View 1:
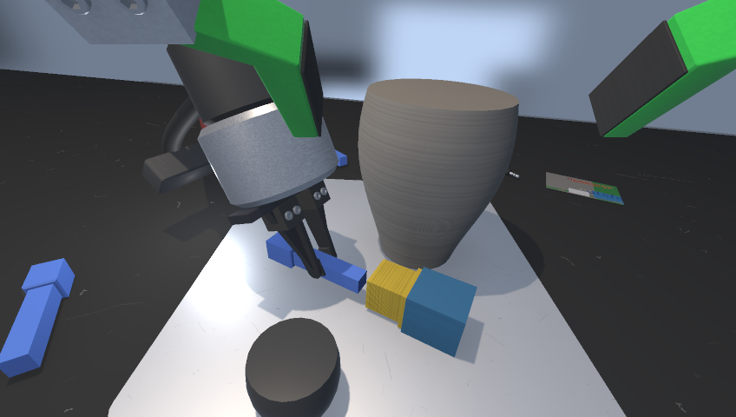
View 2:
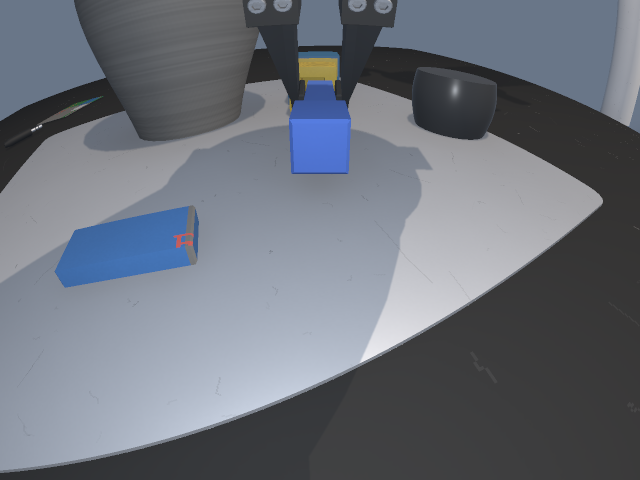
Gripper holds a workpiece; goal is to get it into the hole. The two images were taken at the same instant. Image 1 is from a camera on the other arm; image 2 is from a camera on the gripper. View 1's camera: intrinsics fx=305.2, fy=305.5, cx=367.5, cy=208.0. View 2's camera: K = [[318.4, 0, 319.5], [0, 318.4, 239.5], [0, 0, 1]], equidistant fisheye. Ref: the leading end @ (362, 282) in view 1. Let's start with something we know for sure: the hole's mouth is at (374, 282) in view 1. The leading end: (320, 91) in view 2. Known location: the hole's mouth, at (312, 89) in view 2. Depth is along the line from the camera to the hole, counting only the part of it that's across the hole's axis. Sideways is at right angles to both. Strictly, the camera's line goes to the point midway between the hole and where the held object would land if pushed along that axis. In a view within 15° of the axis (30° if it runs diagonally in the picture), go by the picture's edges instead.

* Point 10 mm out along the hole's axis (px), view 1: (362, 277)
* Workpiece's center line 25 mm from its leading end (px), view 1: (333, 269)
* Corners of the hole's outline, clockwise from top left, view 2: (300, 78), (324, 77), (324, 100), (300, 100)
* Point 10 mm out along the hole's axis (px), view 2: (312, 92)
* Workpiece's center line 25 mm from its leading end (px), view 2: (320, 102)
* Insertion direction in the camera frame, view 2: [0.00, -0.62, 0.79]
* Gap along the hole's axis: 7.7 mm
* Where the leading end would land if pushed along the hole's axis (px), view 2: (320, 89)
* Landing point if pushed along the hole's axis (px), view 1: (371, 286)
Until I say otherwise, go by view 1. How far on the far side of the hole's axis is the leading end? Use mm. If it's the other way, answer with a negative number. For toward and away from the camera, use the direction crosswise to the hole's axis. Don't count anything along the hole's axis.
-2.8
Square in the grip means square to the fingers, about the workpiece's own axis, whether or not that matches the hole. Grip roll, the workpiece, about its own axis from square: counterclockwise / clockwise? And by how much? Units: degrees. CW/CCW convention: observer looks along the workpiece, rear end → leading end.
0 degrees
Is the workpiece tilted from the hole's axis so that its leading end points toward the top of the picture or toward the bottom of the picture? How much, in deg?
0 degrees
